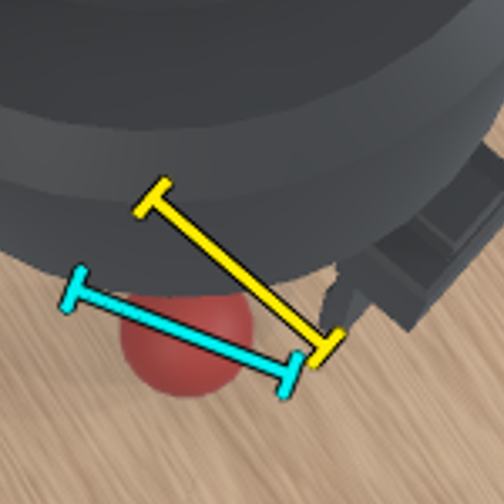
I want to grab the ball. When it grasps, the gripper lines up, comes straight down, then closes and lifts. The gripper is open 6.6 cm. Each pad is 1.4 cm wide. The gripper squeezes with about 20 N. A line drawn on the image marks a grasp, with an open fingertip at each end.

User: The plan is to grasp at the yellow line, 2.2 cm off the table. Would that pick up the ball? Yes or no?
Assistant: No
